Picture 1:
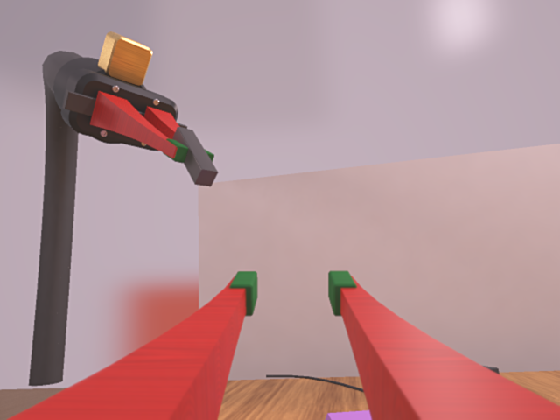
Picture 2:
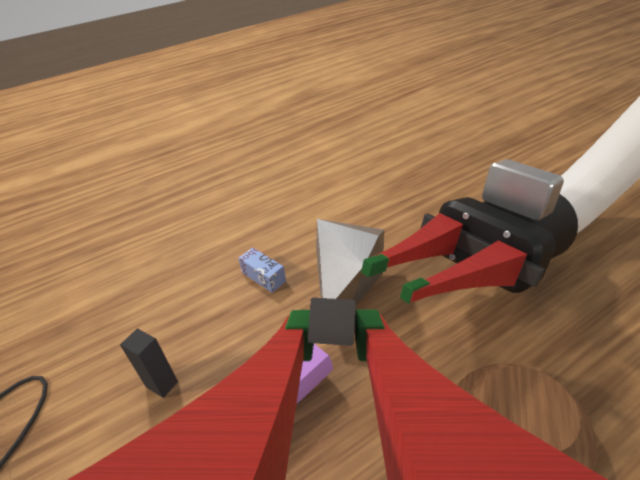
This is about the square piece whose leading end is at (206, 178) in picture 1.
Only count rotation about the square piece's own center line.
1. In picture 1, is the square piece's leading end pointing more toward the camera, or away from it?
toward

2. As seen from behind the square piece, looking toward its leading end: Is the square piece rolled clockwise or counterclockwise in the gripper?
clockwise
